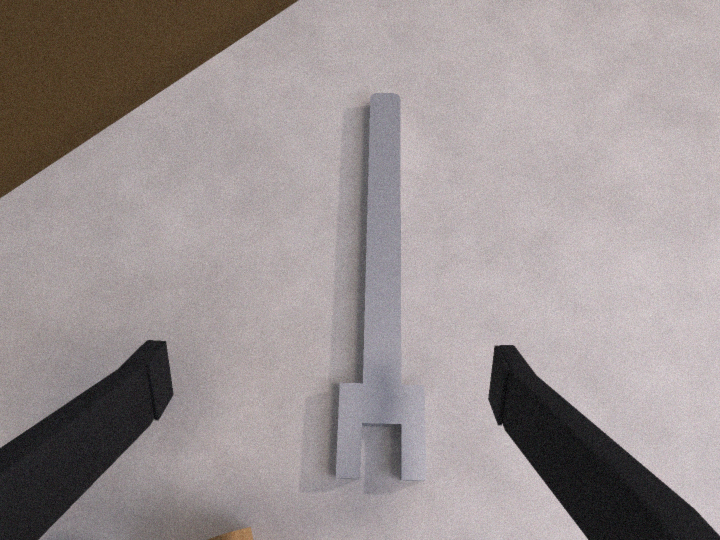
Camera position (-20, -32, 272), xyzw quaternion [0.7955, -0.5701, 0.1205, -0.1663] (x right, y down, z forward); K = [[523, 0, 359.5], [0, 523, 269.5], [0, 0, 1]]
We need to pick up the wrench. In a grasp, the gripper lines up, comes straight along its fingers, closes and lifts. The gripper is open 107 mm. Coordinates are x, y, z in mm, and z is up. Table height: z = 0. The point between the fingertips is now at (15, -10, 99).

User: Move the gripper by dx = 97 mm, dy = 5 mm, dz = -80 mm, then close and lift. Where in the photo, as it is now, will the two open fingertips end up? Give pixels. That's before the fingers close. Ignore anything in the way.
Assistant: (292, 232) and (489, 234)

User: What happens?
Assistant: The fingers miss it, and close on air.
